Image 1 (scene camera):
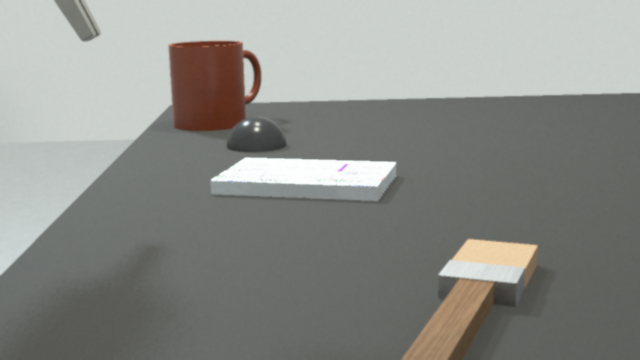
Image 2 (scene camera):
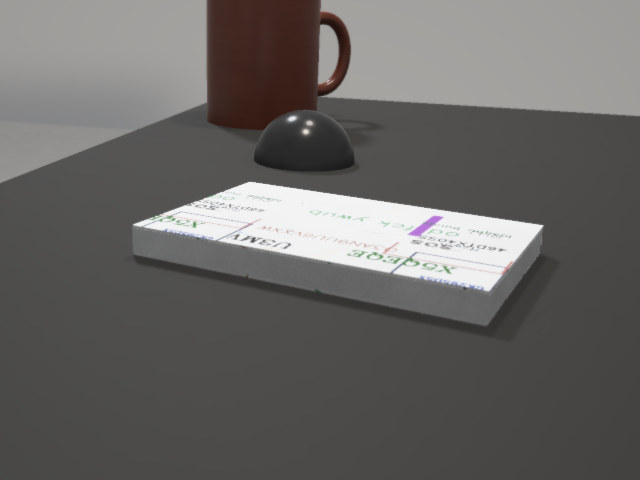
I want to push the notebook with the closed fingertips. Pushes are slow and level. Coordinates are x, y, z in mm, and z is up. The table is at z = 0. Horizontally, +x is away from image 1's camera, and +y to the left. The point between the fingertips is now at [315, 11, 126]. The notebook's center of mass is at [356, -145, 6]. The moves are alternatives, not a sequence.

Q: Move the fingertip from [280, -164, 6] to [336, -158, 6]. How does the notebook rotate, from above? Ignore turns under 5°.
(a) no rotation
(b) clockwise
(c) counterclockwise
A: c

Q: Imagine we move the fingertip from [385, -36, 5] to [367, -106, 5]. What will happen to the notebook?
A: It slides along with almost no turn.

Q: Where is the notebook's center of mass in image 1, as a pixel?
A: [306, 177]

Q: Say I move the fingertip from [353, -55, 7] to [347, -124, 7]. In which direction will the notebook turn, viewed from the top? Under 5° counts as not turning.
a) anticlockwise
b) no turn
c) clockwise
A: a

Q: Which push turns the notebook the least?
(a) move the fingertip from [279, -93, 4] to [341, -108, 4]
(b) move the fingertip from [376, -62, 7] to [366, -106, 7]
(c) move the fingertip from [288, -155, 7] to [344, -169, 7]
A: (b)

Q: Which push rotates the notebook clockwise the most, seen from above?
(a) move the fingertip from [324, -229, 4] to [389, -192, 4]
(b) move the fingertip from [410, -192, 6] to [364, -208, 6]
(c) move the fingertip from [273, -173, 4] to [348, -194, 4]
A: (b)

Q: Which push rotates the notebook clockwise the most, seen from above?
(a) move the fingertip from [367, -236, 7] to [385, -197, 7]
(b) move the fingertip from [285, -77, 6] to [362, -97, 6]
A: (b)
